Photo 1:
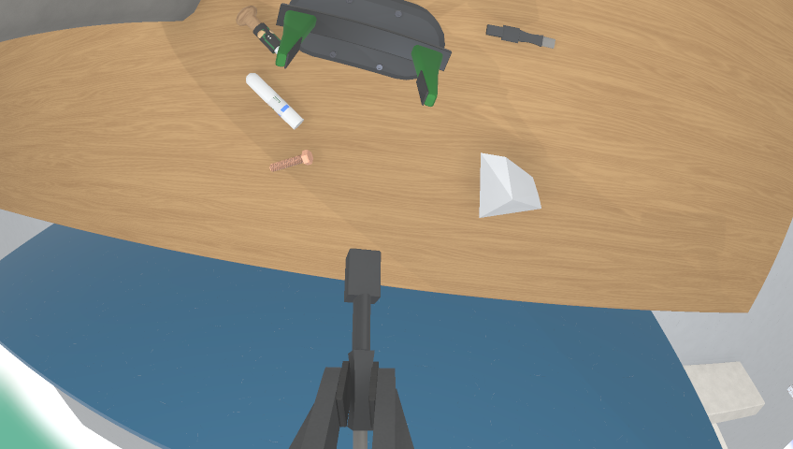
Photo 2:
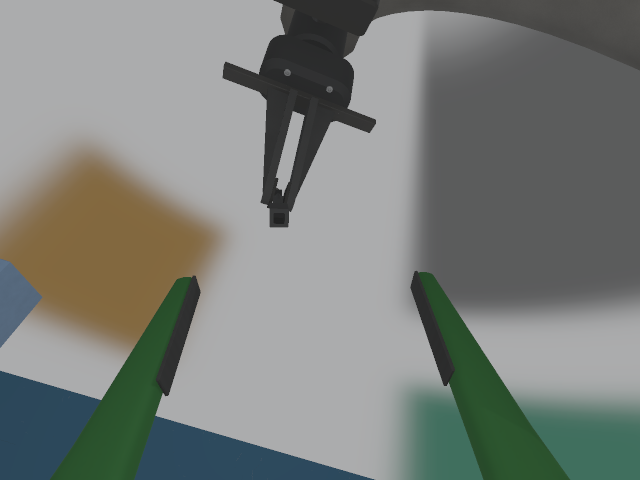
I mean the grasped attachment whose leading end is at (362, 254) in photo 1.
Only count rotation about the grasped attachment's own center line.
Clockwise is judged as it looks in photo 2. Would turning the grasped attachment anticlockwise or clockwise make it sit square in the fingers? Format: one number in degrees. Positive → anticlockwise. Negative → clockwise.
-16

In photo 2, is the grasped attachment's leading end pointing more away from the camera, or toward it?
Toward

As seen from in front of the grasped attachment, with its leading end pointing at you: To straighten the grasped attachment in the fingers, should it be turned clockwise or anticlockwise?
Clockwise

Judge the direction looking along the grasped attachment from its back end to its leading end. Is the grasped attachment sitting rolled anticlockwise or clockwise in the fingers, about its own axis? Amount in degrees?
Clockwise, 16°
